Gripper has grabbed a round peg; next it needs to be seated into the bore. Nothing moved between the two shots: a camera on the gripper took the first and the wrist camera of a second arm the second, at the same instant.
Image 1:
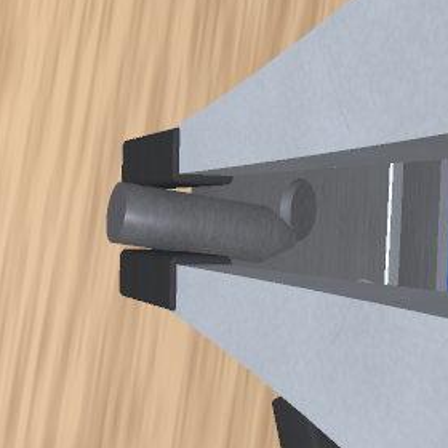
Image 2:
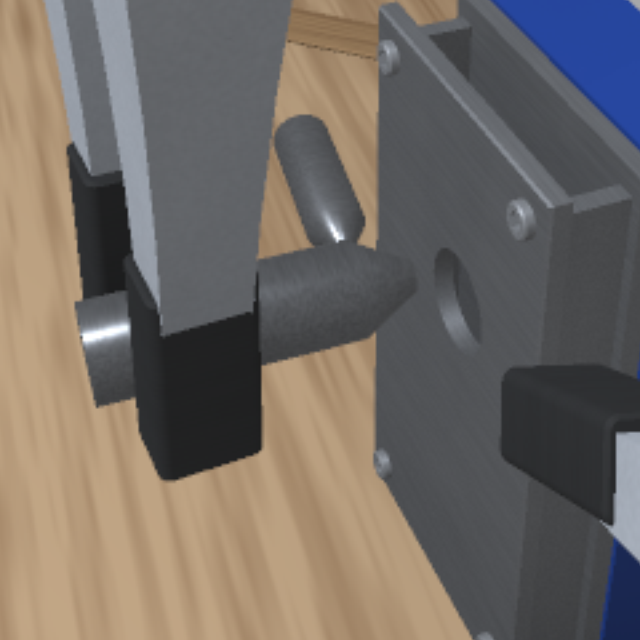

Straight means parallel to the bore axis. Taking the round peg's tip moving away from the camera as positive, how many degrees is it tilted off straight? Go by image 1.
-2°
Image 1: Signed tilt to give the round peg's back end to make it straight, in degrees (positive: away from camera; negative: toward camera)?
-2°
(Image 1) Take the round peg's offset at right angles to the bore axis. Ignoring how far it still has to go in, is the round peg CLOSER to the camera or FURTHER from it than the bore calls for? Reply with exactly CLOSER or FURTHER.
CLOSER
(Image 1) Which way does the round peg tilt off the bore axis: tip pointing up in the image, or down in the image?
Down
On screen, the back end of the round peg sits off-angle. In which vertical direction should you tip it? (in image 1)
Down
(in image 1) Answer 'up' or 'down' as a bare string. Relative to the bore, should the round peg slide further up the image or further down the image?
up
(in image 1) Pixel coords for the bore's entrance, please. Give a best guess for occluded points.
(297, 209)
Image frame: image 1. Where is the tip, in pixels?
(291, 238)
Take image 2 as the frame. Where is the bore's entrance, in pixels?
(457, 301)
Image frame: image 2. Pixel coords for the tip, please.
(412, 275)
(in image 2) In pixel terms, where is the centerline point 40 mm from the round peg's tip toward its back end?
(95, 352)
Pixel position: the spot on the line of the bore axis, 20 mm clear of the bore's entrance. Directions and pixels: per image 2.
(321, 340)
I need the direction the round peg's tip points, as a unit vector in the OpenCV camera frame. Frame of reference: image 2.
[0.94, -0.20, 0.29]
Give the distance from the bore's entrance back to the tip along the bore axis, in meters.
0.0102 m
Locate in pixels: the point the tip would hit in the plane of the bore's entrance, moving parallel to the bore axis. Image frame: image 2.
(484, 255)
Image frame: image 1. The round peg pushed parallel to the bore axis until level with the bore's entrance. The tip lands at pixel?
(330, 241)
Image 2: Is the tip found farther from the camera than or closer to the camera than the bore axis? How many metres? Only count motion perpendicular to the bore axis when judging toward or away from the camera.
Closer, 0.0144 m
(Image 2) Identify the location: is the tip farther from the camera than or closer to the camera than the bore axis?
Closer
